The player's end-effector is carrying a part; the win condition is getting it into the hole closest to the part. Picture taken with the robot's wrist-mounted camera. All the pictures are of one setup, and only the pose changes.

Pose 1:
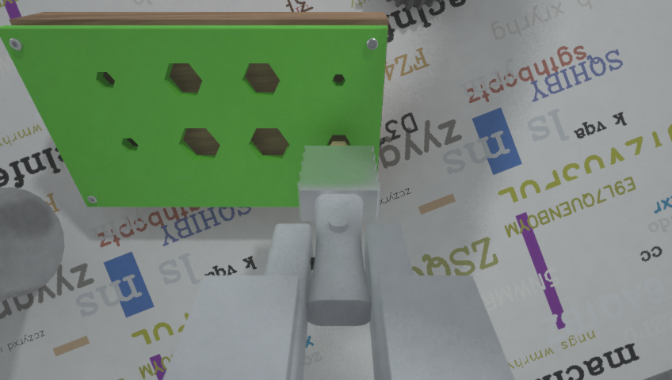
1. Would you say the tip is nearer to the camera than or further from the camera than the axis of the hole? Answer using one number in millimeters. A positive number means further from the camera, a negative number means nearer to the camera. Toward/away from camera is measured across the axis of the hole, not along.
0.0
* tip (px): (338,150)

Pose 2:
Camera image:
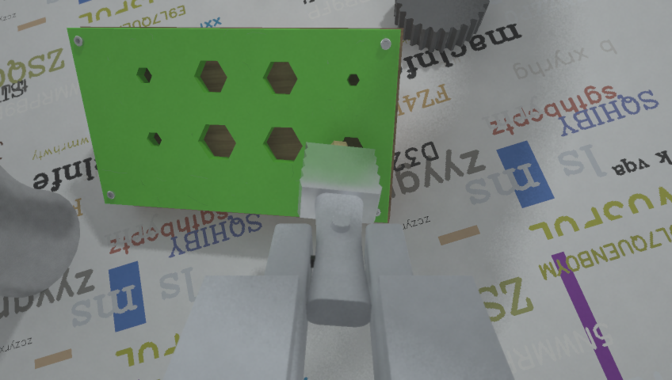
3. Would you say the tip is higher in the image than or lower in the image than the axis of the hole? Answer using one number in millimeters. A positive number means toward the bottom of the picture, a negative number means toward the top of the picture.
+0.3
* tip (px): (338,150)

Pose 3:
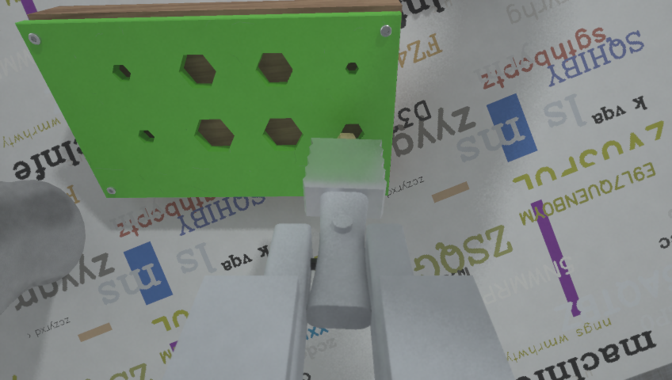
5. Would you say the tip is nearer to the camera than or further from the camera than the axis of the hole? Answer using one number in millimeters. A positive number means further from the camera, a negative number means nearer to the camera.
-0.2
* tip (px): (346,141)

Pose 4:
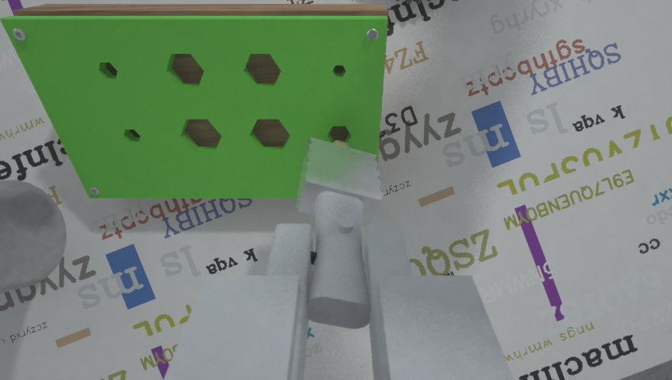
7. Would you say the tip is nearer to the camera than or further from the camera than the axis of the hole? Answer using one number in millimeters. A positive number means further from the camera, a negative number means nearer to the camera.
+2.6
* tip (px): (338,150)

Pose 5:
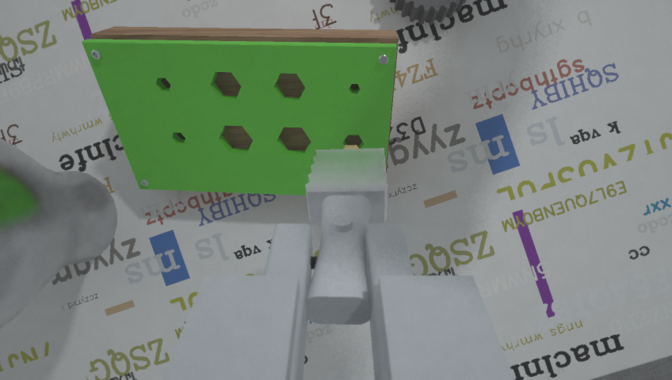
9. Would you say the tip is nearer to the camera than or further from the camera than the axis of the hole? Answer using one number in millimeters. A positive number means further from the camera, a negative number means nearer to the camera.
-9.5
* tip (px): (351,154)

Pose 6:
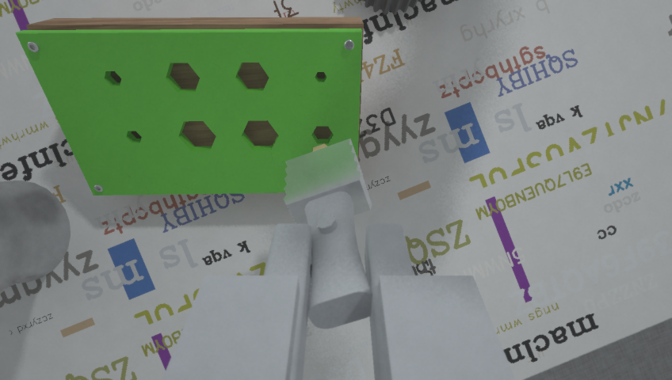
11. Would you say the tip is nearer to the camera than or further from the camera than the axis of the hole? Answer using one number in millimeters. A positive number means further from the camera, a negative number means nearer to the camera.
-2.8
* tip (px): (322,154)

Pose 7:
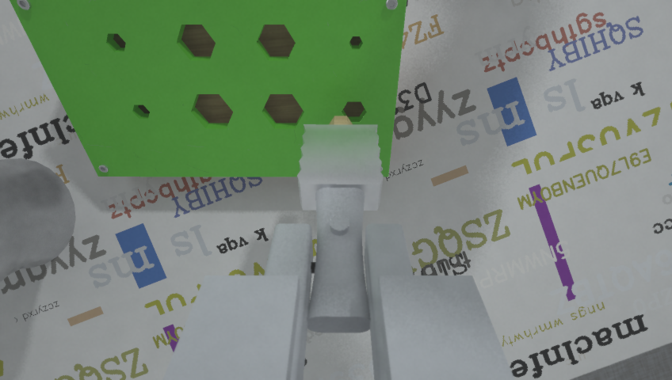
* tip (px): (340,124)

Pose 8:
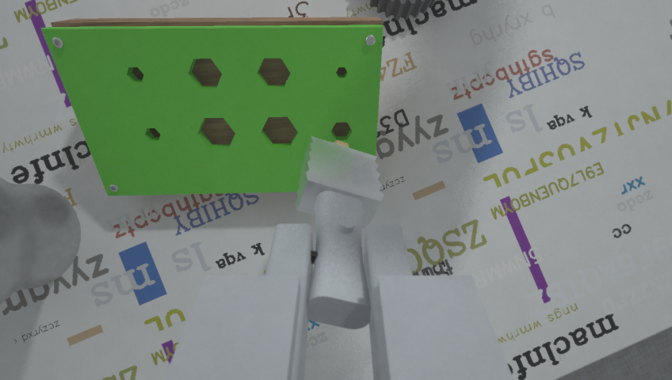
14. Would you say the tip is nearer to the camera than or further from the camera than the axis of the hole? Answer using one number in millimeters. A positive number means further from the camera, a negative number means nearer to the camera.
-2.1
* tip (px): (338,150)
